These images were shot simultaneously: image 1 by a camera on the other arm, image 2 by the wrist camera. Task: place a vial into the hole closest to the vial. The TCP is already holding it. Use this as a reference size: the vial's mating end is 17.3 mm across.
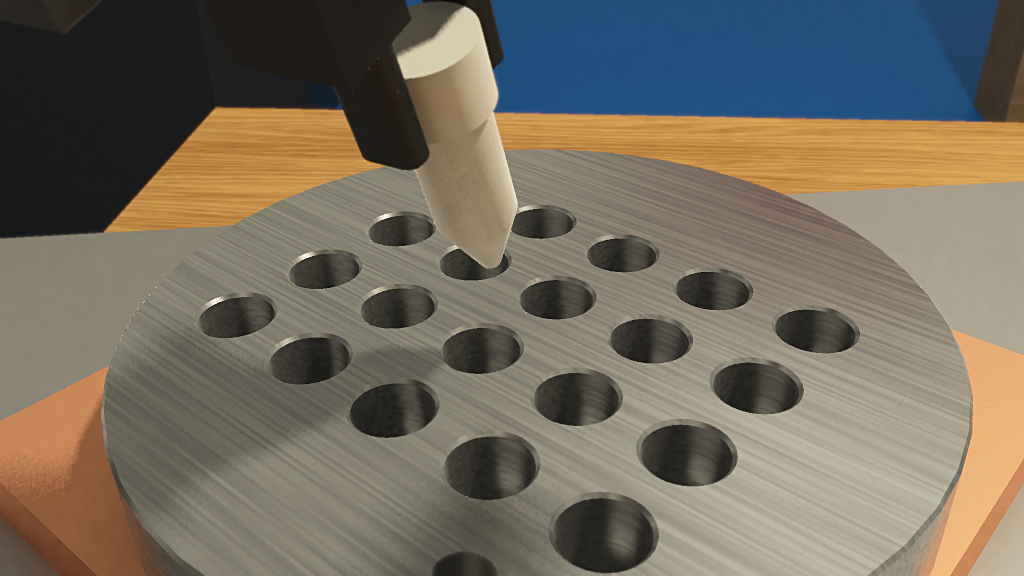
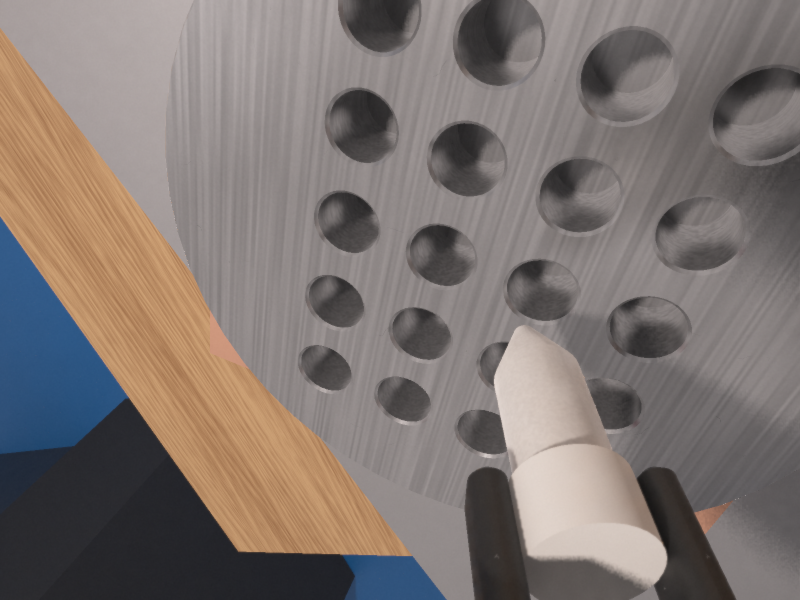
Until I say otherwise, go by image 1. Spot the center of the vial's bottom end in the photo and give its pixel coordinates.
(491, 260)
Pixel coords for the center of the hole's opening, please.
(480, 347)
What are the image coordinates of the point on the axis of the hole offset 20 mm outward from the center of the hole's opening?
(477, 271)
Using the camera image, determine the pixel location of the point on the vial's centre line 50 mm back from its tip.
(431, 74)
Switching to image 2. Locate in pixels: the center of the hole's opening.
(541, 293)
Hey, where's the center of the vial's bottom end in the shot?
(523, 333)
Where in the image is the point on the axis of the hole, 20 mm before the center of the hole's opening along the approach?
(527, 336)
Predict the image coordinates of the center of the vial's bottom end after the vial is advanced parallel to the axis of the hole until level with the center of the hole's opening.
(540, 281)
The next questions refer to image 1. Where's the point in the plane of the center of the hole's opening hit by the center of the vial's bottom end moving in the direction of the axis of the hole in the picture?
(494, 350)
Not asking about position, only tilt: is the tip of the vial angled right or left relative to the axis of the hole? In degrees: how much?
Right, 11 degrees
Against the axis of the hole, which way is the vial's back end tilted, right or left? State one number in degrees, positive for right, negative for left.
-11
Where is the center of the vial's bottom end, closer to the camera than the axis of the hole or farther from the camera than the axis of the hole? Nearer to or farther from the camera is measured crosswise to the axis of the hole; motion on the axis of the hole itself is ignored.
Closer
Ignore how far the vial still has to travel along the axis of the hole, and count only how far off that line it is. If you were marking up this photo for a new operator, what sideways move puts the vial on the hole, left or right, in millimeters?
Left, 3.1 mm
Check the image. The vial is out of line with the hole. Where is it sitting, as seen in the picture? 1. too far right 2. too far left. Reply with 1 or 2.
1
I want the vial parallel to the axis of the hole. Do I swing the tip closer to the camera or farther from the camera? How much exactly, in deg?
Closer, 17 degrees
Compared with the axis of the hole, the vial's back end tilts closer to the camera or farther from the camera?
Closer
